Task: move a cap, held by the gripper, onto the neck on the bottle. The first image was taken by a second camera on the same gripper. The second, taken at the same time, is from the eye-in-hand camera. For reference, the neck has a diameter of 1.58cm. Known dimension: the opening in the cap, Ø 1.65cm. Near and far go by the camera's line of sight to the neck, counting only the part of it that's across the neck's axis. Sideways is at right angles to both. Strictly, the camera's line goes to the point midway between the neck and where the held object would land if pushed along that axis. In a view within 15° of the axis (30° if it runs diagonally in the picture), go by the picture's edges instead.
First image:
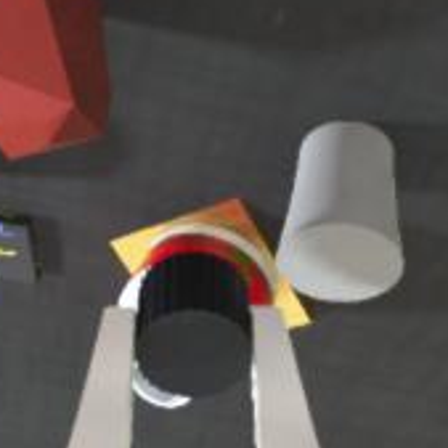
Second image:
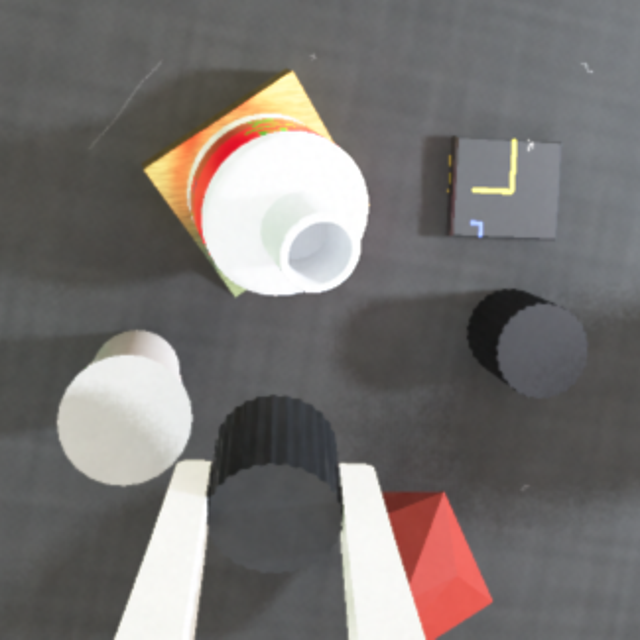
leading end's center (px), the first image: (193, 295)
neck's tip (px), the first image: (160, 382)
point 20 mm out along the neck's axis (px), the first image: (129, 444)
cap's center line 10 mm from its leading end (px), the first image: (193, 328)
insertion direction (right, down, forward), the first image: [0.30, -0.64, 0.70]
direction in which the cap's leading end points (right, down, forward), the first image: [0.00, -0.66, 0.75]
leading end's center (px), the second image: (276, 445)
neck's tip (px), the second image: (320, 253)
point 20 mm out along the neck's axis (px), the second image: (364, 302)
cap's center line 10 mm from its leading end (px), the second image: (275, 485)
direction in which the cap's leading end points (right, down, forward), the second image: [0.02, -0.31, 0.95]
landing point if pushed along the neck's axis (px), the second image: (264, 421)
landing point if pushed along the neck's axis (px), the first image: (204, 273)
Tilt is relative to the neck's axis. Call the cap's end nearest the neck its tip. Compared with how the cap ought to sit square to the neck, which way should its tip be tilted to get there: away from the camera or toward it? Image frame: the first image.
Toward it
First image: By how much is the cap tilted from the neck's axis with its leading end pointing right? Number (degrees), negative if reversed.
-16.3
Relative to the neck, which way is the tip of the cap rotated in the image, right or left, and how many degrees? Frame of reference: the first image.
Left, 16.3 degrees
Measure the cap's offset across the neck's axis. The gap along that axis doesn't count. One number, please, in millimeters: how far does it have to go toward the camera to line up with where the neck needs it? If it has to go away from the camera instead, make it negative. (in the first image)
-36 mm
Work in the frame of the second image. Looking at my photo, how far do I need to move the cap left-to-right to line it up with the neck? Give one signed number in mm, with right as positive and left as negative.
+26 mm
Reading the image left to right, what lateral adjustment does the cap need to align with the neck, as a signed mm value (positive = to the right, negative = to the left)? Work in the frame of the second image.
+26 mm
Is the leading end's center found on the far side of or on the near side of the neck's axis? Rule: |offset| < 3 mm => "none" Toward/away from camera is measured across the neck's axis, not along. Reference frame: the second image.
far side
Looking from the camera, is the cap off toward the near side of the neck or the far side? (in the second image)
Far side
